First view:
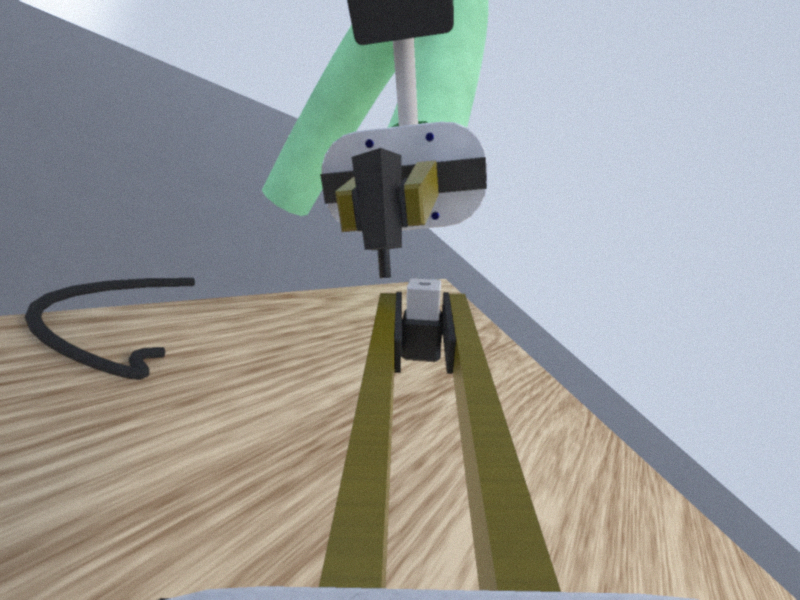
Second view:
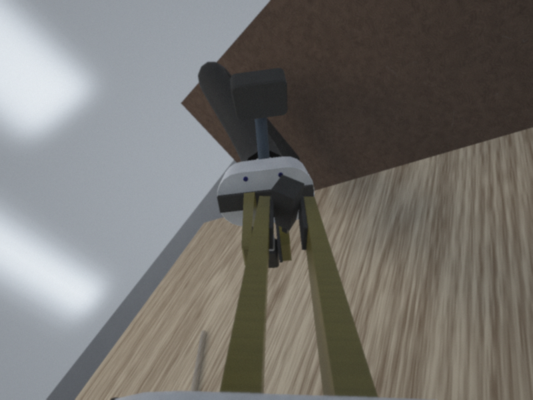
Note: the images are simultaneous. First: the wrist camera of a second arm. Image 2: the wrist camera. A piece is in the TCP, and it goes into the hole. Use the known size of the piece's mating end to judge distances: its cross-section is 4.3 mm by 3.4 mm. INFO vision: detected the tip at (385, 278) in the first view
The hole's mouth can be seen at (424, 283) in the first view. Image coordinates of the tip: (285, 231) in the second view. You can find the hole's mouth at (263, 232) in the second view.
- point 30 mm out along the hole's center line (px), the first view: (428, 194)
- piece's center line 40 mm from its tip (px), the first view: (377, 162)
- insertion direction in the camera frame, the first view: [-0.02, 0.94, 0.34]
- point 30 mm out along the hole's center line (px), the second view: (256, 193)
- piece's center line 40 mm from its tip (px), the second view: (287, 189)
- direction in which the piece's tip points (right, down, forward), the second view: [0.02, 0.62, 0.78]
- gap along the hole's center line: 0.8 mm
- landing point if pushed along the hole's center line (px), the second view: (285, 232)
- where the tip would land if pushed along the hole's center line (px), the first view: (385, 280)
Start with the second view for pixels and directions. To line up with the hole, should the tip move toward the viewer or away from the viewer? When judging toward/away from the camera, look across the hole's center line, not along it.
away
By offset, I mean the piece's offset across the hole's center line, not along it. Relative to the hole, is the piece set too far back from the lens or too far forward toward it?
Too far forward toward the lens, 3.3 mm.
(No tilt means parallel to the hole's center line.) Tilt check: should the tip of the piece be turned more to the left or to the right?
right
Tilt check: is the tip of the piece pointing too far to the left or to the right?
left
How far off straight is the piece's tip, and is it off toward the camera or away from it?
17°, away from the camera
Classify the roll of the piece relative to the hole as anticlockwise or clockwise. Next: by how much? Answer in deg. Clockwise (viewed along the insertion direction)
Hard to tell from this view: somewhere between 44° clockwise and 9° anticlockwise. I'd look again from closer, or from another side.
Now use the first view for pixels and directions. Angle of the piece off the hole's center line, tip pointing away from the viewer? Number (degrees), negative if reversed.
-17
